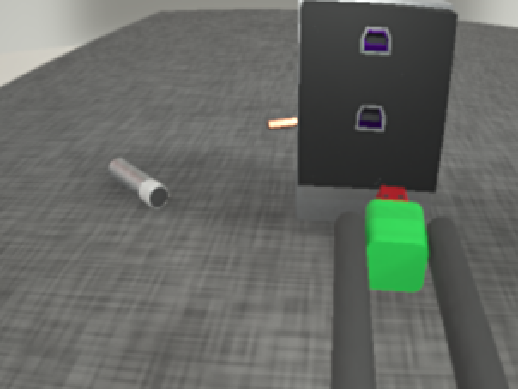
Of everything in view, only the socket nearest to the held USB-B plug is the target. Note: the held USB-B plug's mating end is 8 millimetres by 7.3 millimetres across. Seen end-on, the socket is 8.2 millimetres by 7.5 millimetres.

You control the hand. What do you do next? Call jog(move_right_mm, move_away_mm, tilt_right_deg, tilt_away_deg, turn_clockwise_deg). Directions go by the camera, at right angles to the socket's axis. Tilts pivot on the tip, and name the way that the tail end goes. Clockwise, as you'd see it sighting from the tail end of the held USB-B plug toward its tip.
jog(-1.6, -2.2, 3, 0, 0)
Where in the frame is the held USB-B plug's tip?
(391,199)
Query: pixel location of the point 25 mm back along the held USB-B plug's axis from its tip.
(394,253)
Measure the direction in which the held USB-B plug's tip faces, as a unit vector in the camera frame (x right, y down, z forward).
[0.08, -0.55, 0.83]
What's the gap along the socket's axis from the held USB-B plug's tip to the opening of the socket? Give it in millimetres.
59.8 mm
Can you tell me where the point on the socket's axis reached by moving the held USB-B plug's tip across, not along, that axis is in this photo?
(383,192)
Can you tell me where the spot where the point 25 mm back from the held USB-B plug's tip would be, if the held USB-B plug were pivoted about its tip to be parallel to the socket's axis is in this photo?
(400,253)
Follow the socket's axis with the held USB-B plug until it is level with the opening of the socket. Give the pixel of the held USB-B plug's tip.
(376,123)
